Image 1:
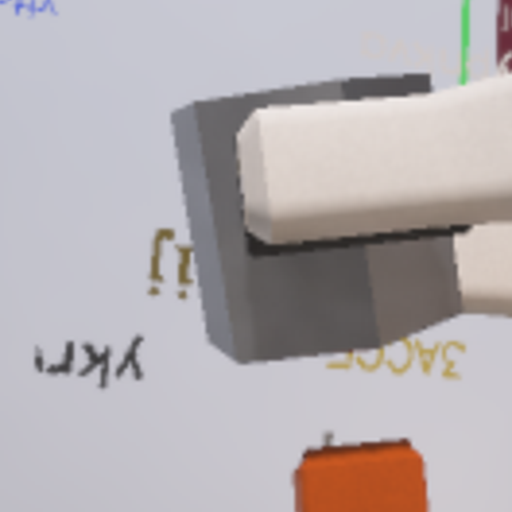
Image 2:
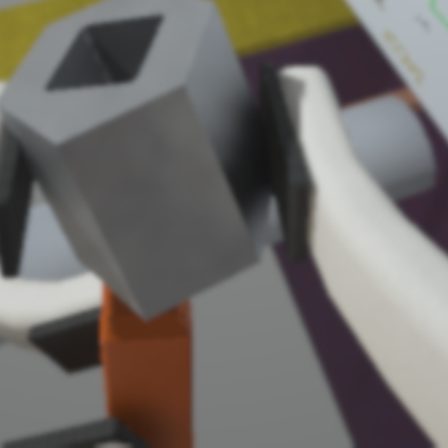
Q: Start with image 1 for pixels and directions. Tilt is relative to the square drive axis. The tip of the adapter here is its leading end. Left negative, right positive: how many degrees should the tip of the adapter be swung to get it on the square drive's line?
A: -4°

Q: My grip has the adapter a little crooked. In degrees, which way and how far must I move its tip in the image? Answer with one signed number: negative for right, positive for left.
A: 4°

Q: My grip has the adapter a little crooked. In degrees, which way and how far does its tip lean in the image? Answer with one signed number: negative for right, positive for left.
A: -4°

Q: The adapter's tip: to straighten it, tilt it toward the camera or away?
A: Toward, by 20°.

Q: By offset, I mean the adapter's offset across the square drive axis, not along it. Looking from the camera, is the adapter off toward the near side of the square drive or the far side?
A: Far side

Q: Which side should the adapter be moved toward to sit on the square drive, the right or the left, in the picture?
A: right

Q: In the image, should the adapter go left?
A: No
